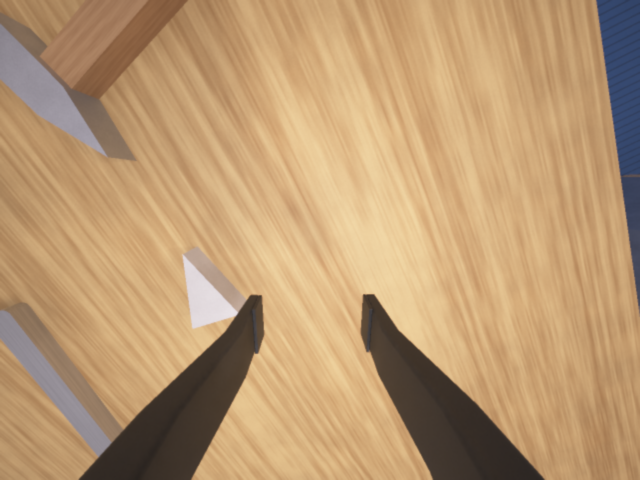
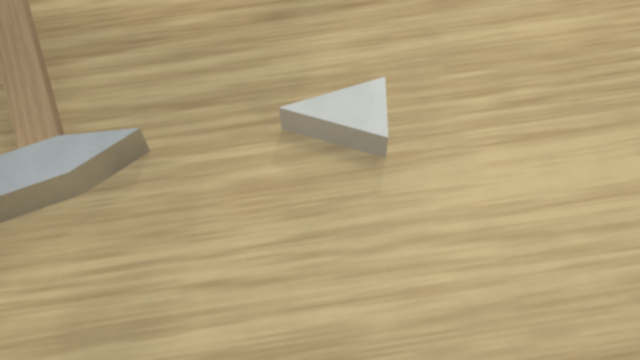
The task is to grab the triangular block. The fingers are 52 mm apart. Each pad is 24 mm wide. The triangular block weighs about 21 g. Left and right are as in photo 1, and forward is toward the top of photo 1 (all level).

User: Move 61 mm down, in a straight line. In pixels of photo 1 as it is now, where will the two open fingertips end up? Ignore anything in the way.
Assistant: [280, 270] and [345, 270]

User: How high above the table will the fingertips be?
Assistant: 7 mm

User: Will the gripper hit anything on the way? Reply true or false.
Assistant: false

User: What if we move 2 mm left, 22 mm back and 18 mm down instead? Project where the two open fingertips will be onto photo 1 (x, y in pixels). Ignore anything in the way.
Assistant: [267, 330] and [350, 329]

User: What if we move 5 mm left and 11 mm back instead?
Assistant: [255, 332] and [351, 331]
